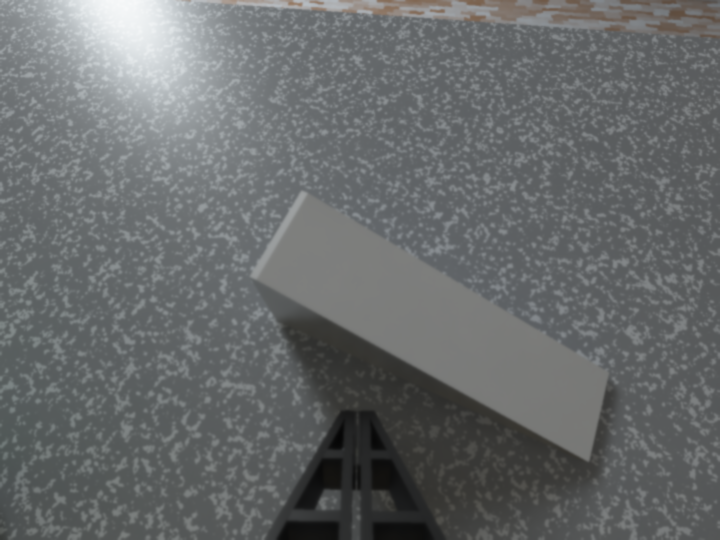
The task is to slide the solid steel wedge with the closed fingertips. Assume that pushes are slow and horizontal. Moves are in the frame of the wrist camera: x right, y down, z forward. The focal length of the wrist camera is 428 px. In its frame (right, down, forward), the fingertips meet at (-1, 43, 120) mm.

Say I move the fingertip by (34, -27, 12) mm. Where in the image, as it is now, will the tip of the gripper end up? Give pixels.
(469, 320)

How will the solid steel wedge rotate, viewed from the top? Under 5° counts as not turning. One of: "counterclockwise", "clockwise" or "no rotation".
counterclockwise

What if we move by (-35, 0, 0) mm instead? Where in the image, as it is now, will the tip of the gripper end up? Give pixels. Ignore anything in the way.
(233, 422)
